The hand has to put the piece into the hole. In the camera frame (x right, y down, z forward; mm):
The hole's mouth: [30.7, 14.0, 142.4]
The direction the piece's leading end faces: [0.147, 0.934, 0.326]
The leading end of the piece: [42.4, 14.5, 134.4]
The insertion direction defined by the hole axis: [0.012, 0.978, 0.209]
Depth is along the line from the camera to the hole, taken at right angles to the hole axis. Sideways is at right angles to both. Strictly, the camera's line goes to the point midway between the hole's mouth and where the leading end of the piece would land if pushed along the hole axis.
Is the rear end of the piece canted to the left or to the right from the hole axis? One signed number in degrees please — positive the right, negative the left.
-6
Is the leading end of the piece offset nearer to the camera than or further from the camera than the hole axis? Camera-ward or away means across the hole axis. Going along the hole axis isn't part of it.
nearer
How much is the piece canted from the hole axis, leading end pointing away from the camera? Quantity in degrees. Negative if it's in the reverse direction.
9
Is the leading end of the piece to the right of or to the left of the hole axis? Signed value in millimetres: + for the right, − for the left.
13
